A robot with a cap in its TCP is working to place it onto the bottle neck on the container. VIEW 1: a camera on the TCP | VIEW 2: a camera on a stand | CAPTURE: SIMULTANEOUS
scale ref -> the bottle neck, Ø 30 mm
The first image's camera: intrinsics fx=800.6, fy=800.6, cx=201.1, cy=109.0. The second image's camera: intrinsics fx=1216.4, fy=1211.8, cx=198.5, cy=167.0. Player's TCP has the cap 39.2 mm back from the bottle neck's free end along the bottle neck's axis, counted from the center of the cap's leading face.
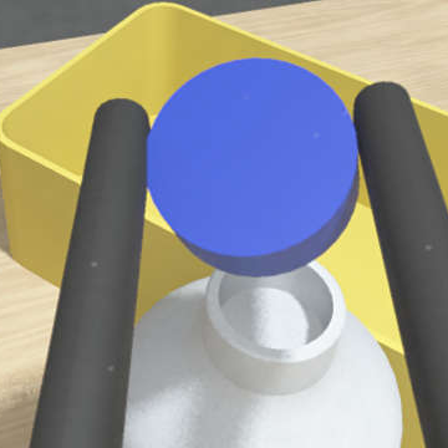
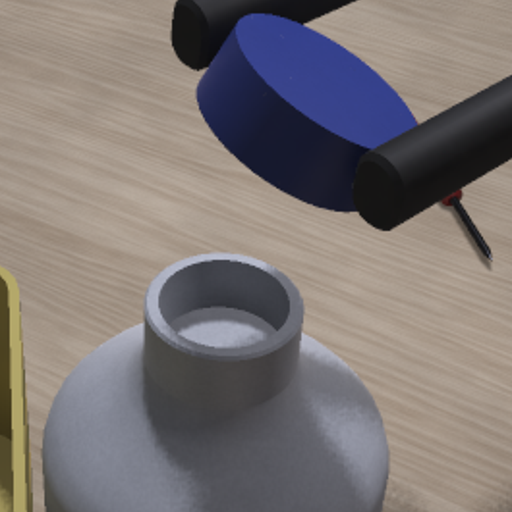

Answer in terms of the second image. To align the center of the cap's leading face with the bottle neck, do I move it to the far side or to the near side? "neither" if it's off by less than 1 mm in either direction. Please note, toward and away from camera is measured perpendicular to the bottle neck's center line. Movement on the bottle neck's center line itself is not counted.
Far side

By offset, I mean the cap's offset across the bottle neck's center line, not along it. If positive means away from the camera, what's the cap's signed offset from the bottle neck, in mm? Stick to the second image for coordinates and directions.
-2.9 mm

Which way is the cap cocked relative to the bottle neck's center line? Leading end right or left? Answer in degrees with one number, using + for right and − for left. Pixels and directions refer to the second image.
-27.6

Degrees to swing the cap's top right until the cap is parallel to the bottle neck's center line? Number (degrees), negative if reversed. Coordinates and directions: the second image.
-27.6

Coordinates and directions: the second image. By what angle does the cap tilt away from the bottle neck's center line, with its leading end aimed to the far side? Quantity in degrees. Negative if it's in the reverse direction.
-5.6

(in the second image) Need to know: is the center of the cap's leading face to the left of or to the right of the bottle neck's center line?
Right

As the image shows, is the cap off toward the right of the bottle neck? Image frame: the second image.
Yes

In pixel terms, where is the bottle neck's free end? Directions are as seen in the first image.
[275, 298]

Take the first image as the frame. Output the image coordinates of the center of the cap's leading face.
[259, 180]

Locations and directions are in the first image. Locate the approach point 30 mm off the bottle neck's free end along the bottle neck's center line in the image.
[296, 200]

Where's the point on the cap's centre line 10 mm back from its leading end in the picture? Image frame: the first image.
[250, 158]

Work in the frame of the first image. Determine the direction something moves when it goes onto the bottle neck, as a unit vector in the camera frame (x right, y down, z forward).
[-0.07, 0.77, 0.64]

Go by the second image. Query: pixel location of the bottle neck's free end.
[224, 301]

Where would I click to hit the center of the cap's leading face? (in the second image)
[286, 140]

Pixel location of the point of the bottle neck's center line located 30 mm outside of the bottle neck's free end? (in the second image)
[231, 171]

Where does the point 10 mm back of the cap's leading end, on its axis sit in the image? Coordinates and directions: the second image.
[319, 94]

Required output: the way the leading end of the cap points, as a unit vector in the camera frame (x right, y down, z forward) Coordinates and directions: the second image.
[-0.50, 0.73, 0.46]

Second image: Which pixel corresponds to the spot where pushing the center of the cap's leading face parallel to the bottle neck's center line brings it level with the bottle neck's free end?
[270, 316]

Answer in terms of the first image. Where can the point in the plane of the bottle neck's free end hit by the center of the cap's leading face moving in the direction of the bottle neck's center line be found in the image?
[237, 313]

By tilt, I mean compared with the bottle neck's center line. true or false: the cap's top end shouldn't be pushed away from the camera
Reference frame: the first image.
false

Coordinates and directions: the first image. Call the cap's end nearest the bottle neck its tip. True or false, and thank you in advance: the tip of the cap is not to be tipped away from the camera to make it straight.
True
